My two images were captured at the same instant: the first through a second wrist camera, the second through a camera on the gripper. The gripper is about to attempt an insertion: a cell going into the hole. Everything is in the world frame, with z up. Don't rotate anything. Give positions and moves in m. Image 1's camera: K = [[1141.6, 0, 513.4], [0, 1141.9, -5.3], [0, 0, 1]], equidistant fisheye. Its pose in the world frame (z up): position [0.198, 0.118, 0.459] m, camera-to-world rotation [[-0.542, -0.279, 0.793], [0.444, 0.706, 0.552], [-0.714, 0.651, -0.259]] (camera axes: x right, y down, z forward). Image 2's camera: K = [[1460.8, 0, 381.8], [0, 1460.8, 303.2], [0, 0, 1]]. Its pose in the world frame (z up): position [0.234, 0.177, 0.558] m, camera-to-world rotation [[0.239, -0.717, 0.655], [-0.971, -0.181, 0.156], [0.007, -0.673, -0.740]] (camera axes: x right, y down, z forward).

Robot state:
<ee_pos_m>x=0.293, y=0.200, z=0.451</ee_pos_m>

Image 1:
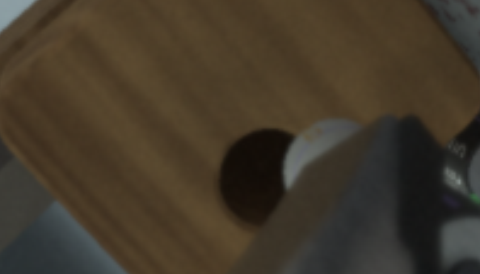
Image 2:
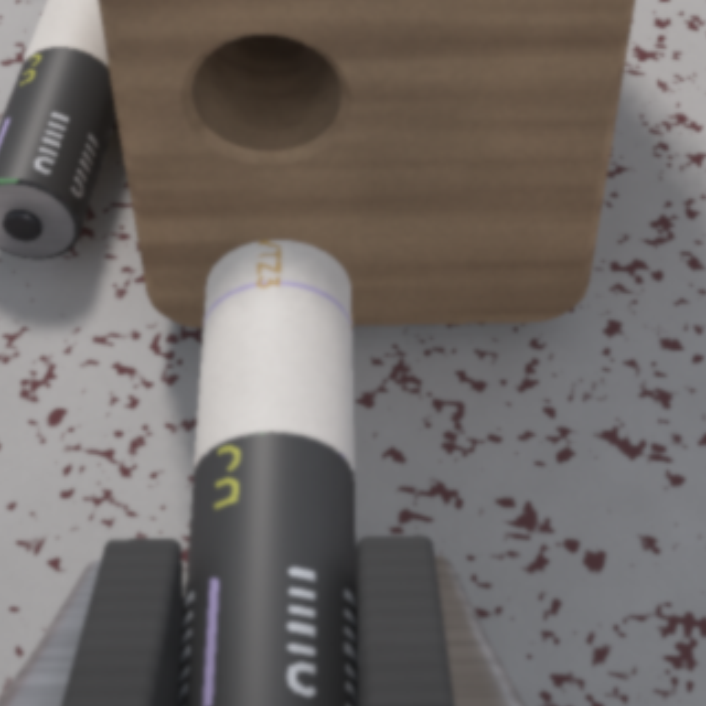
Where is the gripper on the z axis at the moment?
0.451 m
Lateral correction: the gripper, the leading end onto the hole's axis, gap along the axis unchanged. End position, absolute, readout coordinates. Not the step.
x=0.293, y=0.201, z=0.459
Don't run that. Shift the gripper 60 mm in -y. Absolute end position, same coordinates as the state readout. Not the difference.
x=0.293, y=0.140, z=0.451
